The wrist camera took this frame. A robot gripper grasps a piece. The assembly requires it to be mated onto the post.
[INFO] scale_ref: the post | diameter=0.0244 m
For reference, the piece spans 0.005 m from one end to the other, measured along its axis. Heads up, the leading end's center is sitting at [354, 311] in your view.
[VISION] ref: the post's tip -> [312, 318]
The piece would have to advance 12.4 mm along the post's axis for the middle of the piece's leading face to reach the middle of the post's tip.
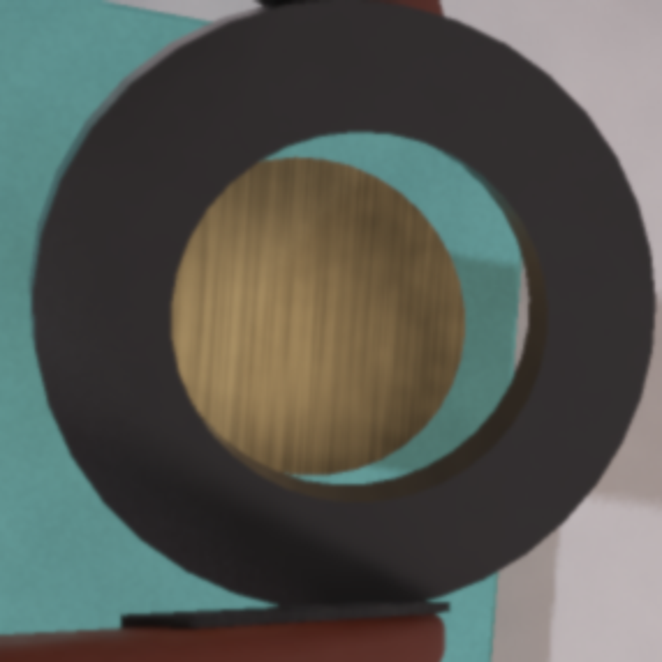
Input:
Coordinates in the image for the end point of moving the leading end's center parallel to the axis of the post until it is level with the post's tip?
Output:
[312, 313]
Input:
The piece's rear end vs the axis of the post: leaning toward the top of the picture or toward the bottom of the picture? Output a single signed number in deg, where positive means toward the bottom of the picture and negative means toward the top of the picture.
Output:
12
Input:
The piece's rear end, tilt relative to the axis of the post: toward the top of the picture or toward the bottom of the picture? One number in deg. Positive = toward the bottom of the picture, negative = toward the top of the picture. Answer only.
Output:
12
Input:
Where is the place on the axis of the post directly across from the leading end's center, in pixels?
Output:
[354, 316]
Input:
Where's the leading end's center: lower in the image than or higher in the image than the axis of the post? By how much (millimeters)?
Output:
0.3 mm higher
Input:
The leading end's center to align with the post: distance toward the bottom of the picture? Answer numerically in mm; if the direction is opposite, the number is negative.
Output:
0.3
